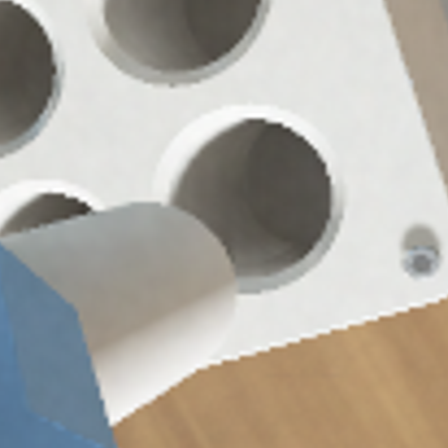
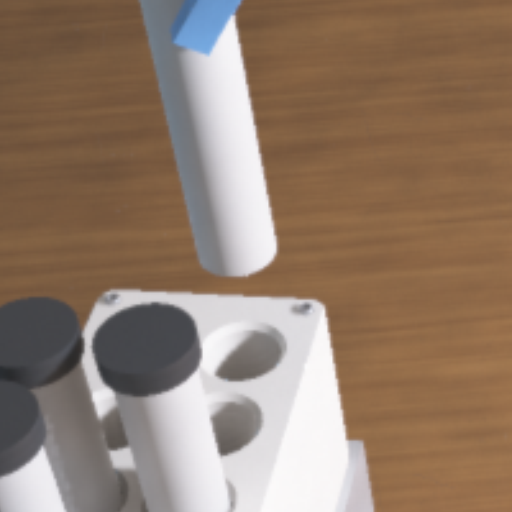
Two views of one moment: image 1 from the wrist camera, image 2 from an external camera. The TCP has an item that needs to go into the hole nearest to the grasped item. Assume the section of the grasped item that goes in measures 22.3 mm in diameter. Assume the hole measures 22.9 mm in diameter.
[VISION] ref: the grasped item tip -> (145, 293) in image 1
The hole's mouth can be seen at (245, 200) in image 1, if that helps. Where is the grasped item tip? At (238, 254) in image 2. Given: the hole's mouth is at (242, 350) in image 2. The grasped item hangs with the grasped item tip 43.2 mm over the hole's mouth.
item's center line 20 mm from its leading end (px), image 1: (96, 314)
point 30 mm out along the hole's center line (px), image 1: (193, 218)
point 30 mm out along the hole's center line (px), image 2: (226, 276)
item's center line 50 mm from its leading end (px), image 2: (208, 110)
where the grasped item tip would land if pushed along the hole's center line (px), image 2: (260, 363)
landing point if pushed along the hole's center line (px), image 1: (226, 256)
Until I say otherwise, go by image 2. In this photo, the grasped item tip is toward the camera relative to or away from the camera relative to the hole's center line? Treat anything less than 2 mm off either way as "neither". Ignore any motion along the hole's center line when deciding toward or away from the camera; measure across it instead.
toward
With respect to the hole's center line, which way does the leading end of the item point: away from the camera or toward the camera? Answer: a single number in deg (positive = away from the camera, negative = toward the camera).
0
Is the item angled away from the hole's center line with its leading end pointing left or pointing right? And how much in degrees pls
0°
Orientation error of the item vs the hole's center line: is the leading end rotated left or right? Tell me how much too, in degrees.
0°
